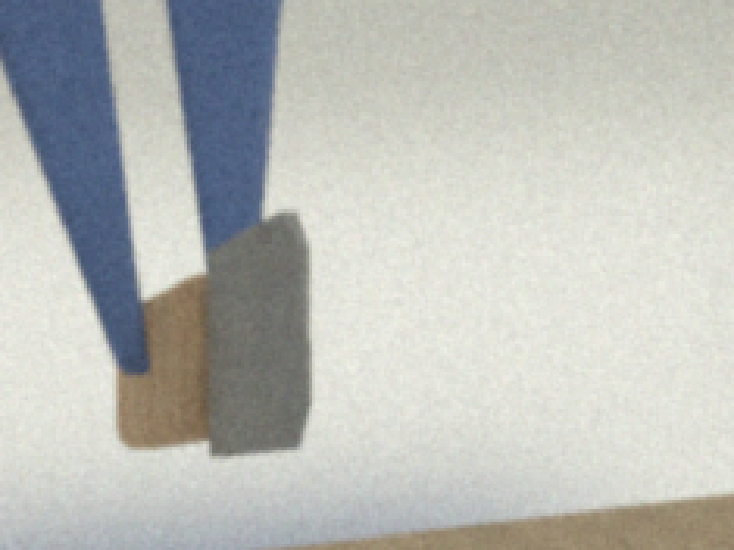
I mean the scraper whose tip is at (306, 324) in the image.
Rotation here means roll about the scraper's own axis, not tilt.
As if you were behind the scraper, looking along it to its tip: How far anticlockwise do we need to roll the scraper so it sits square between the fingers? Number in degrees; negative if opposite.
-4.6
